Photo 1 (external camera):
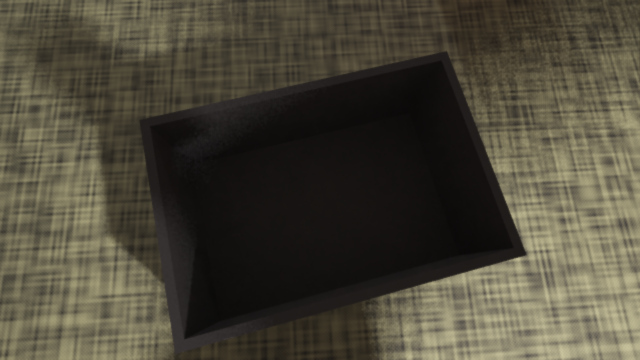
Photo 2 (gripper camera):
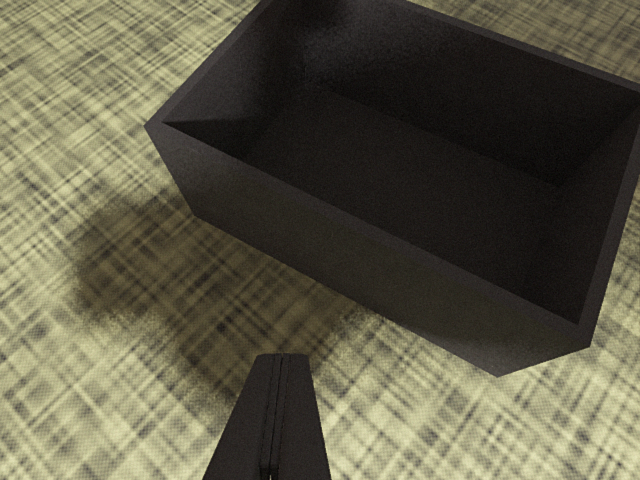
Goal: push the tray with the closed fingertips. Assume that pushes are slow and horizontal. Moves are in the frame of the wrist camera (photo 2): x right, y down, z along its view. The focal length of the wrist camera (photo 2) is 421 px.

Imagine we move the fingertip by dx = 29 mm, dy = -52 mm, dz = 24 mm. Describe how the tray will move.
It slides along with almost no turn.

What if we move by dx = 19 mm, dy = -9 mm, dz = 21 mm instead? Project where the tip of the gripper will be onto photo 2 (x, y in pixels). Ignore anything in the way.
(346, 314)

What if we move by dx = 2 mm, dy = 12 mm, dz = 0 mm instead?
(289, 402)
